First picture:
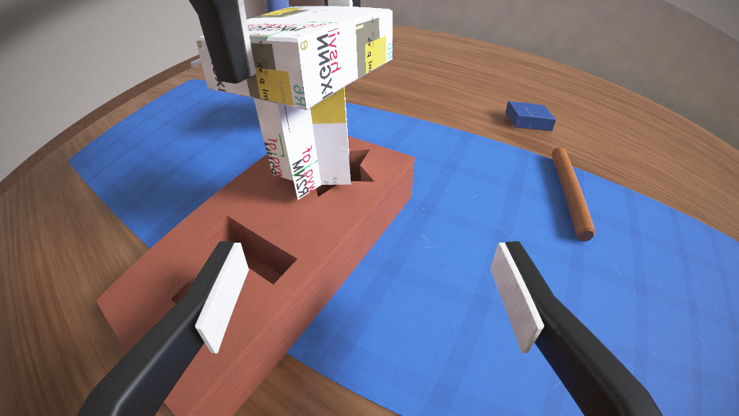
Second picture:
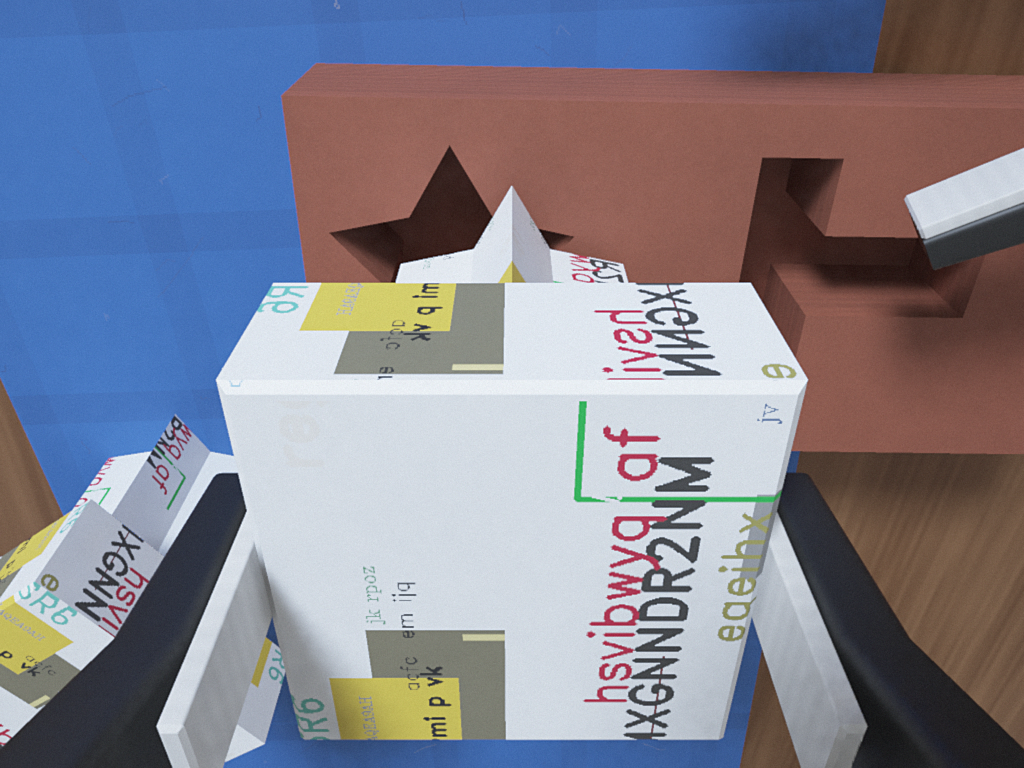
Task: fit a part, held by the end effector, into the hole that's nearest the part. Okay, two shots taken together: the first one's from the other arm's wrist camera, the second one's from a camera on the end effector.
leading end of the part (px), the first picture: [314, 170]
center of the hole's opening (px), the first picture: [334, 166]
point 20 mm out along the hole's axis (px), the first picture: [331, 133]
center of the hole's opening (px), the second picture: [452, 271]
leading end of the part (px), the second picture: [511, 296]
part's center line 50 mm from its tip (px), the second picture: [511, 455]
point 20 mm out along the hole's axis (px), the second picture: [445, 319]
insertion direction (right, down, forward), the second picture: [0.00, -0.54, 0.84]
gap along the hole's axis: 3.6 mm
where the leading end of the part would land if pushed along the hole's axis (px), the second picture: [511, 288]
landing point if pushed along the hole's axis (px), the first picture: [315, 176]

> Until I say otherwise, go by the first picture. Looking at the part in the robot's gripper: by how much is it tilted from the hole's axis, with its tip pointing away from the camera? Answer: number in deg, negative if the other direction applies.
0

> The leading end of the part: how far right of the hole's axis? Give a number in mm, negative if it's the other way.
-10.4

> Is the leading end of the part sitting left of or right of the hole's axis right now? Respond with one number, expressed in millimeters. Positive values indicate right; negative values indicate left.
-10.4

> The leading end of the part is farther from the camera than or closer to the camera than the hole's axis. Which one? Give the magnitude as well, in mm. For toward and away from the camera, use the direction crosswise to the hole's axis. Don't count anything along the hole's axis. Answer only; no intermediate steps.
closer, 6.1 mm

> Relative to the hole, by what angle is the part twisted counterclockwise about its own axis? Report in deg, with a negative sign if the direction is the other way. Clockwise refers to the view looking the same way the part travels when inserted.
1

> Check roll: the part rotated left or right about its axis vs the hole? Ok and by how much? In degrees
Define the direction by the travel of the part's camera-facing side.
right, 1°
